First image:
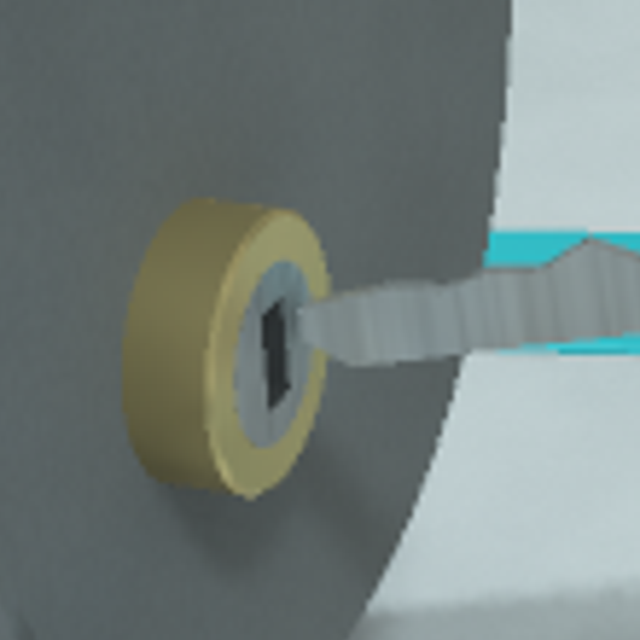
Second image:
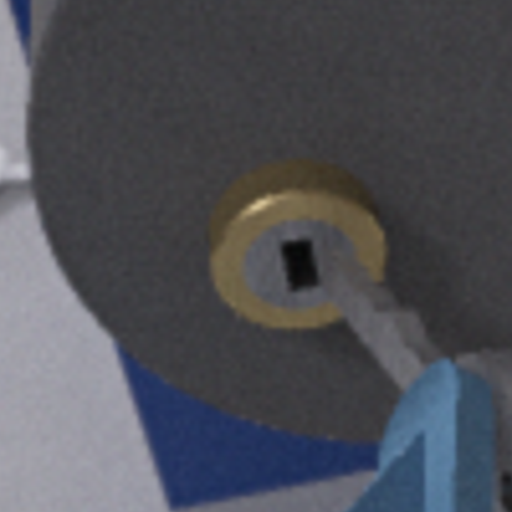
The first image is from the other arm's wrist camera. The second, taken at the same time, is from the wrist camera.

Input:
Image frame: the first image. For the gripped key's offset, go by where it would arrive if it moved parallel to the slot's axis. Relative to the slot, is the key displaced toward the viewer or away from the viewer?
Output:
Away from the viewer

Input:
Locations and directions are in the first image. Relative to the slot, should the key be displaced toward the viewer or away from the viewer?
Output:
Toward the viewer

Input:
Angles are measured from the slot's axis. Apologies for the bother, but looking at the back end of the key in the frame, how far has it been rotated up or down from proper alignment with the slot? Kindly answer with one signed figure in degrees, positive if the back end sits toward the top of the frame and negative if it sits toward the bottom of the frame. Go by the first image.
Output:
+15°

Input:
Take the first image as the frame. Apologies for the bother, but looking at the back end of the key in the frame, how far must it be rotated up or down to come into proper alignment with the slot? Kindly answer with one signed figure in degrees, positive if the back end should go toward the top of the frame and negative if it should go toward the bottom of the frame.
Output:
-15°

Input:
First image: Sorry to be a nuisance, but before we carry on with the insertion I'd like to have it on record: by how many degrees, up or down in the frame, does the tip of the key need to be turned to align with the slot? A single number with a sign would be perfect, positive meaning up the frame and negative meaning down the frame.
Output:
+15°

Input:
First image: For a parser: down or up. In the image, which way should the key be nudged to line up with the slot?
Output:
down

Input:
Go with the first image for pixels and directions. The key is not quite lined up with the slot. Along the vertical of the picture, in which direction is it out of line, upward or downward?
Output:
Upward

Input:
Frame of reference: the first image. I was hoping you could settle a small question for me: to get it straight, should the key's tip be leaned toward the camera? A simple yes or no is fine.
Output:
No

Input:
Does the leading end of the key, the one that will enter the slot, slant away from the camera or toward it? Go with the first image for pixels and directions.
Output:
toward
